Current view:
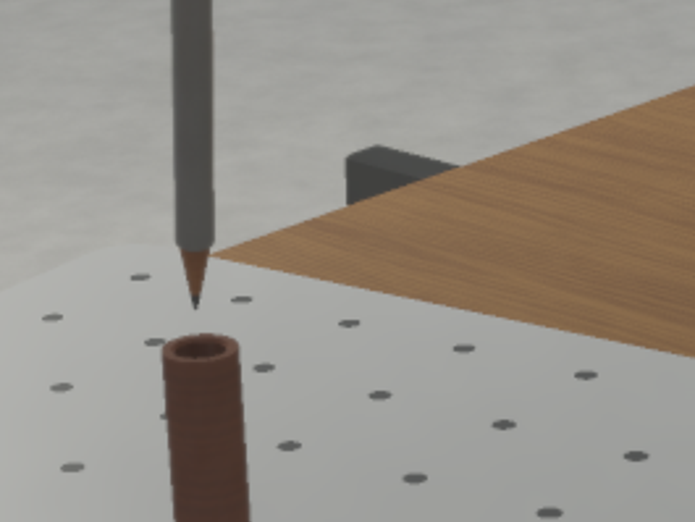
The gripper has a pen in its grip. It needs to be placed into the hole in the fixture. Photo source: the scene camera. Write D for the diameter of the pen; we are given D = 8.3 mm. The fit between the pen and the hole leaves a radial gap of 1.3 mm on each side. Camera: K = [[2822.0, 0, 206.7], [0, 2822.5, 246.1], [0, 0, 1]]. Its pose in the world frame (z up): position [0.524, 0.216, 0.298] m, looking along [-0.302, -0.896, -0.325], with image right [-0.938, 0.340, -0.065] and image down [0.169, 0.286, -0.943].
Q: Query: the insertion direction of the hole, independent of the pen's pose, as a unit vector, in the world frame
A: [0.00, 0.00, -1.00]
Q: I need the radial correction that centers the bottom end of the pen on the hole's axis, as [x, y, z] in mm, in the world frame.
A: [1.5, 5.7, 0.0]
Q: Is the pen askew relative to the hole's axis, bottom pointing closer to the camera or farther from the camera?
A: Farther
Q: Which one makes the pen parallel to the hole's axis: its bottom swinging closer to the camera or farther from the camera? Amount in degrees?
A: Closer, 15.7°
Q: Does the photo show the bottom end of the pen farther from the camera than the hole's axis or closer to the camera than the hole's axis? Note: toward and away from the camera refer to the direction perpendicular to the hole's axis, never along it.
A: Farther
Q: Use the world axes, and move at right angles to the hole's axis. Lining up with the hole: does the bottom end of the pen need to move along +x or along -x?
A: +x
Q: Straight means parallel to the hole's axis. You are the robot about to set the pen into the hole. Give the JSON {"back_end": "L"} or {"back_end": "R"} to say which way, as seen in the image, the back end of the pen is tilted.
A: {"back_end": "R"}
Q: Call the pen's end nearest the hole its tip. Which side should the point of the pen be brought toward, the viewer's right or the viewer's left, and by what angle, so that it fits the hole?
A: The viewer's right, 2.7°
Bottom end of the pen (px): x=195, y=309
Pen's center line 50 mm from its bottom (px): x=193, y=107
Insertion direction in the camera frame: [0.07, 0.94, 0.33]
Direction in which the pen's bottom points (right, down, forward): [0.01, 0.82, 0.57]
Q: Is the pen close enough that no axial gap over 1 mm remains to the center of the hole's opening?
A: No
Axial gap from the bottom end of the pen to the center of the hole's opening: 7 mm
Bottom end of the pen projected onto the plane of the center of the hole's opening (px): x=197, y=337
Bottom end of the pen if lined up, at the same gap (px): x=198, y=318
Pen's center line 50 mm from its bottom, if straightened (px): x=179, y=81
